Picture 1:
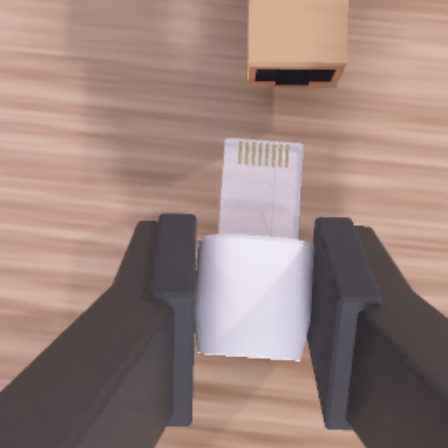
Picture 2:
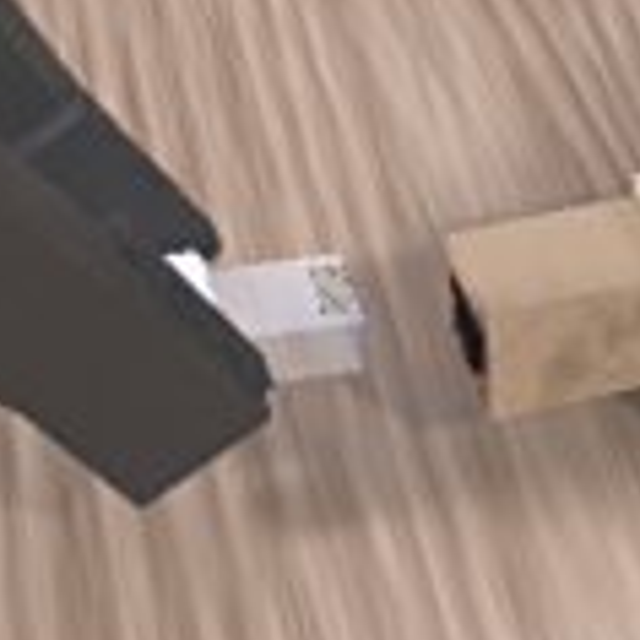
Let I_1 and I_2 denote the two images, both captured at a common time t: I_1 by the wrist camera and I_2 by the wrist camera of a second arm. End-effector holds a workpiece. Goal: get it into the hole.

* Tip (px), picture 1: [262, 145]
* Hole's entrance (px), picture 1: [294, 75]
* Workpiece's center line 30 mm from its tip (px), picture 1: [249, 342]
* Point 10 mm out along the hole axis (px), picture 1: [293, 139]
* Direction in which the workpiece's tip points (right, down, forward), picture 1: [0.07, -0.99, 0.13]
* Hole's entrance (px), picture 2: [468, 327]
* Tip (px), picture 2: [352, 311]
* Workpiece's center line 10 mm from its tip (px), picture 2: [258, 324]
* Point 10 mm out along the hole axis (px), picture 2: [377, 347]
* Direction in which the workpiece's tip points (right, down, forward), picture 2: [0.97, -0.14, 0.21]
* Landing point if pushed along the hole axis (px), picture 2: [454, 288]
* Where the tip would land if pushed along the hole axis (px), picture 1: [263, 72]
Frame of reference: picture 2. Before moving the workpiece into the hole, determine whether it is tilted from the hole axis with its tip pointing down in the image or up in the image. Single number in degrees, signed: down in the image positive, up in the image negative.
+4
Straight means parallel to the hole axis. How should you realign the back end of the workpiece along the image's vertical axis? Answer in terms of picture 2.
Tilt it down
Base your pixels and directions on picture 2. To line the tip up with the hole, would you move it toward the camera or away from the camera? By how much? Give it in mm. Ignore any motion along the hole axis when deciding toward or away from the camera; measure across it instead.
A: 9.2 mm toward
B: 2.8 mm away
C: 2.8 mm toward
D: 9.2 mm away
C
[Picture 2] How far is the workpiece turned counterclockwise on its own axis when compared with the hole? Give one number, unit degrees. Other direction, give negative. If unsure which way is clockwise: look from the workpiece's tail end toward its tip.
-2
